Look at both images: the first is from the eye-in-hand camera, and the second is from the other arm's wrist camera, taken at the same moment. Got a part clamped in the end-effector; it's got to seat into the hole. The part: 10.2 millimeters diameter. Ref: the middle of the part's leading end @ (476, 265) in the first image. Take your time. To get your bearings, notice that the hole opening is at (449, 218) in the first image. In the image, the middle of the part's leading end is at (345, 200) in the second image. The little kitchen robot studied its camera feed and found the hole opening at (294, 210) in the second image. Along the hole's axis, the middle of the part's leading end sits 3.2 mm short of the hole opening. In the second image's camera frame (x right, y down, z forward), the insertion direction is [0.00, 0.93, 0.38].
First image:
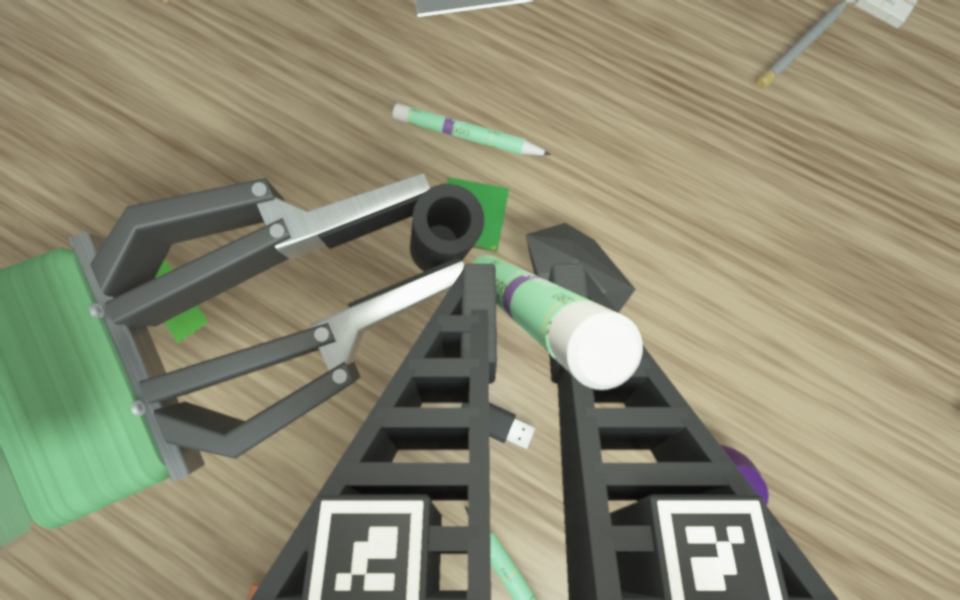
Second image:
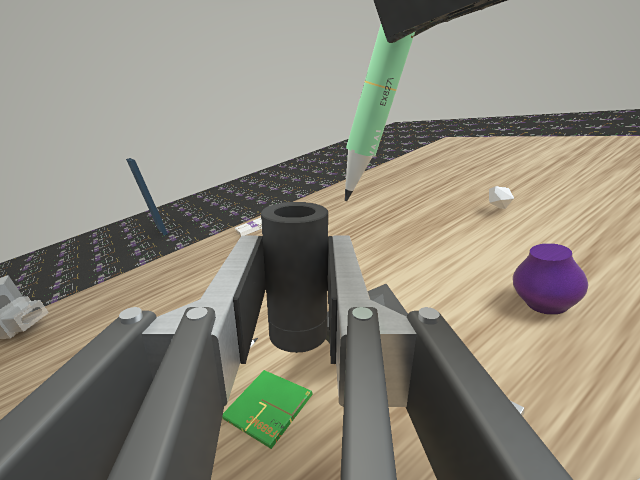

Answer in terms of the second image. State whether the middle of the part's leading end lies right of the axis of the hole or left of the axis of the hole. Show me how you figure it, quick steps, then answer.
Leading end at (345, 200), hole at (294, 210)
Gap along the axis ≈ 3.2 mm
Pushed straight in, it lands at (345, 209)
Its miss has a component of 50.9 px right
Scale that way ≈ 2.76 px/mm
Offset = 50.9 / 2.76 = 18.4 mm
So: Right
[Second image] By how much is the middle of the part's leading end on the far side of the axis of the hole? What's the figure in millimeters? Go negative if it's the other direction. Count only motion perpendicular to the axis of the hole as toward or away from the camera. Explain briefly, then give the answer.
The second image: leading end at (345, 200), hole at (294, 210)
The first image: leading end at (476, 265), hole at (449, 218)
Let g be the gap along the axis, d the offset away from the second image's camera, and s the offset to the right in the second image
s ≈ 18.4 mm
In the second image it looks 3.1 mm out along the axis: 0.95 g + 0.3 d - 0.02 s = 3.1
In the first image it looks 14.1 mm across the axis (right is positive): 0.71 d + 0.7 s = 14.1
Solving: g = 3.1 mm, d = 1.7 mm
So: 1.7
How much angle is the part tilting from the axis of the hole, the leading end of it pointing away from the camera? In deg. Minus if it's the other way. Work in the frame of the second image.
5
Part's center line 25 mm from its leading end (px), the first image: (491, 275)
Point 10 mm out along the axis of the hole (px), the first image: (452, 210)
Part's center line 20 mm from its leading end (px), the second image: (362, 146)
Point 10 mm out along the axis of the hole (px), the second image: (294, 183)
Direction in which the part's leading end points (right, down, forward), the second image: [-0.24, 0.86, 0.45]
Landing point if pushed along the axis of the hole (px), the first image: (475, 267)
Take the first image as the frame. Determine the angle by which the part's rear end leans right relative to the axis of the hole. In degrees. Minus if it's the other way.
1
